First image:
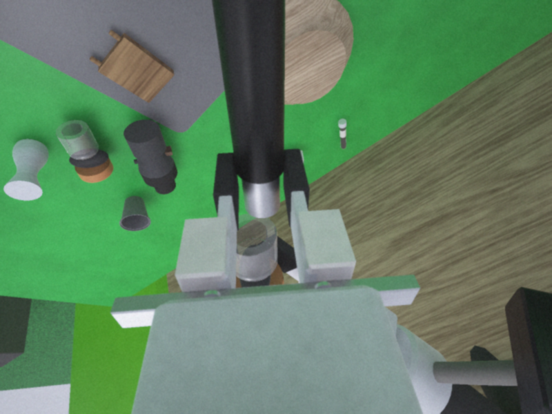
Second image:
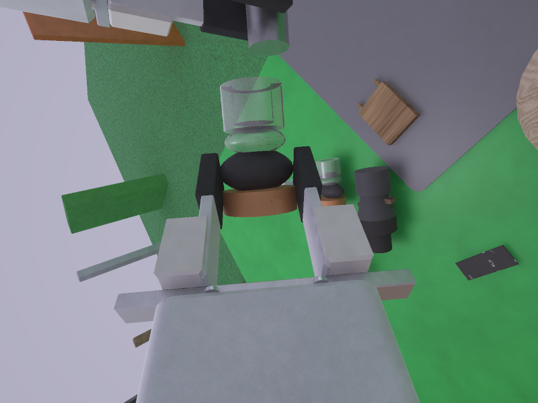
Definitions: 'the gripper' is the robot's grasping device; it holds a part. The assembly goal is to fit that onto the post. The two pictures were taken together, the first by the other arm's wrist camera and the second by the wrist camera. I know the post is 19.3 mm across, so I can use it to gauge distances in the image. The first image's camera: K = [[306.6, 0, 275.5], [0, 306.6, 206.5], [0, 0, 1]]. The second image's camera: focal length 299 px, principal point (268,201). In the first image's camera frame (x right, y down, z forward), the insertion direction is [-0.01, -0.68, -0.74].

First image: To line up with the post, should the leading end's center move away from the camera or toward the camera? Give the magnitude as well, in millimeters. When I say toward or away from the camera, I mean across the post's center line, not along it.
7 mm away

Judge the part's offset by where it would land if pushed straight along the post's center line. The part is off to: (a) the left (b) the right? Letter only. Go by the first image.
a

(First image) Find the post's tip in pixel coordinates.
(262,204)

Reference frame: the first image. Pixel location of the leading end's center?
(250,233)

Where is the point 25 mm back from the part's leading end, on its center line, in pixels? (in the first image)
(253,257)

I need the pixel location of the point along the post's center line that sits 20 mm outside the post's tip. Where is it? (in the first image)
(263,227)

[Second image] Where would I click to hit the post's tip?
(269,48)

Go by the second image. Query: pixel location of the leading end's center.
(251,85)

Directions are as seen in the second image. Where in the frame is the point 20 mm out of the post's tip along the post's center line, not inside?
(271,92)

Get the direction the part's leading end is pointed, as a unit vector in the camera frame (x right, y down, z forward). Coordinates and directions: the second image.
[-0.07, -0.99, -0.12]

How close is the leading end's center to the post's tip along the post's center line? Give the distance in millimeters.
15 mm

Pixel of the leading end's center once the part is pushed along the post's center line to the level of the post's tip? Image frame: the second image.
(248,53)

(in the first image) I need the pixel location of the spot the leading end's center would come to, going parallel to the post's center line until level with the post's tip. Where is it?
(247,215)
